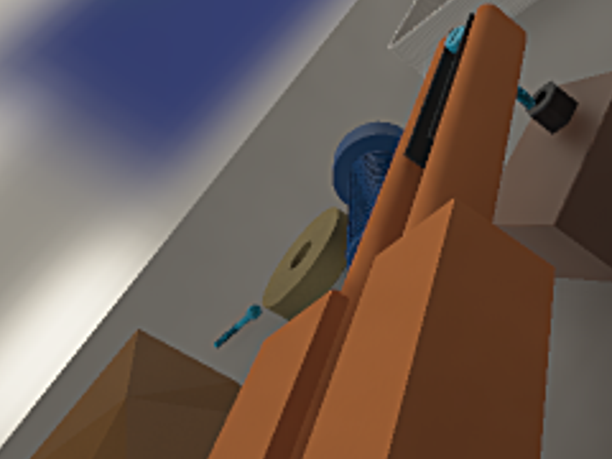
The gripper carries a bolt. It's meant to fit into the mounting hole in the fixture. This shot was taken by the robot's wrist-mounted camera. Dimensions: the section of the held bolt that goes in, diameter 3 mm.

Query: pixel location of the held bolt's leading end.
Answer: (531,104)

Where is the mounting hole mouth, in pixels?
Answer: (540,97)

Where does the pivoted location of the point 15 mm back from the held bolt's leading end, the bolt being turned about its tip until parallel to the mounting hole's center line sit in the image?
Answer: (483,65)

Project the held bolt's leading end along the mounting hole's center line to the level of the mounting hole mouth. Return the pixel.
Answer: (537,109)

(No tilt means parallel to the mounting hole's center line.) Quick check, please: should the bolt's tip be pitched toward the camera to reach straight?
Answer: Yes

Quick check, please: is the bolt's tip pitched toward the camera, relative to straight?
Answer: No

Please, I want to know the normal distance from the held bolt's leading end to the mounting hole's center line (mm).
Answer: 3.7
